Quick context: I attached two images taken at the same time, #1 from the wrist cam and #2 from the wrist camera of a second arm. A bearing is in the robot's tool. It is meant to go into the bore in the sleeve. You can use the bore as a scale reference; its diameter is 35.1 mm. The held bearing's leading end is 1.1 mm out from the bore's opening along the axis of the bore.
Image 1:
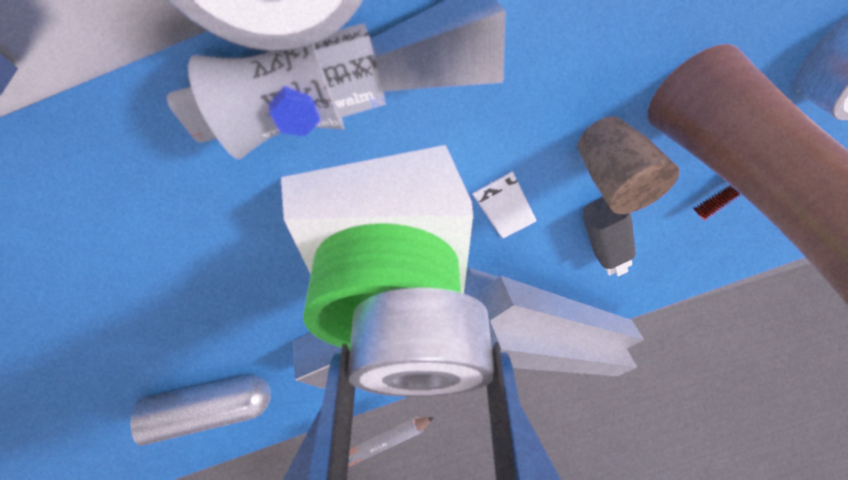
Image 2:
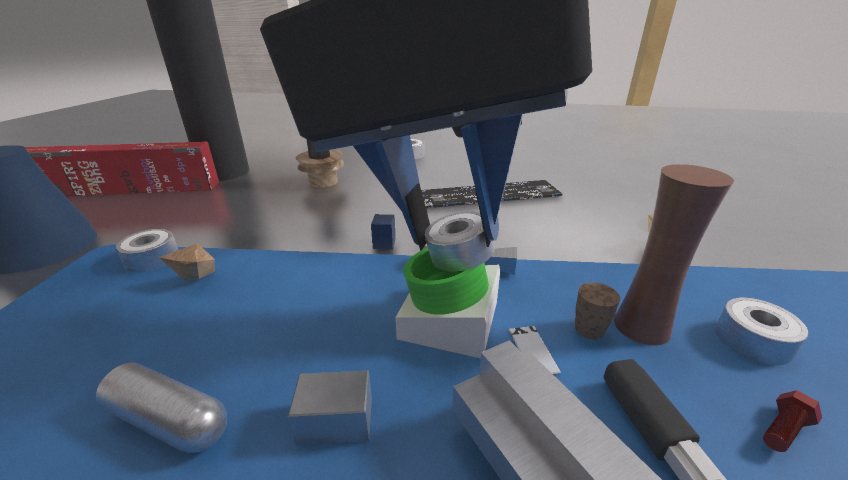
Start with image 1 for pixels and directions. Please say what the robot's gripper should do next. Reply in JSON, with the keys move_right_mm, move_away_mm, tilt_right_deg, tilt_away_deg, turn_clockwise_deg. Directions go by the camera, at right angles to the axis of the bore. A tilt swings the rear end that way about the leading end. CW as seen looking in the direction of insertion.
{"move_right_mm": -9.5, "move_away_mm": 7.0, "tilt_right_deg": 0, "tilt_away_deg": -3, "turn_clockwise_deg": 0}
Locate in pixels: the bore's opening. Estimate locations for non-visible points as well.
[384, 325]
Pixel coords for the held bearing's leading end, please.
[420, 318]
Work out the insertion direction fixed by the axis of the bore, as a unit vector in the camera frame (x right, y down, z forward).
[-0.01, -0.80, 0.60]
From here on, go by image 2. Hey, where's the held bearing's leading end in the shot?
[462, 252]
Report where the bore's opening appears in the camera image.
[442, 261]
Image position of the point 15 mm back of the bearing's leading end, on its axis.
[456, 228]
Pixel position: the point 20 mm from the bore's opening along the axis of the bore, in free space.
[433, 227]
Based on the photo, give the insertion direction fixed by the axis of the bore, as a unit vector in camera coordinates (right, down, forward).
[0.24, 0.87, 0.42]
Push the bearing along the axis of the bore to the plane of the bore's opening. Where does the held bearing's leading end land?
[463, 254]
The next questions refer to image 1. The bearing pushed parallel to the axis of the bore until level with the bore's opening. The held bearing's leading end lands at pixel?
[420, 314]
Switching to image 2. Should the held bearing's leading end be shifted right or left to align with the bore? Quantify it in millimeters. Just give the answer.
left, 11.6 mm
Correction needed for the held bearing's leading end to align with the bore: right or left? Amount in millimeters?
left, 11.6 mm
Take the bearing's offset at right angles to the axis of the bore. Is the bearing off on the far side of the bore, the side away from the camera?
Yes
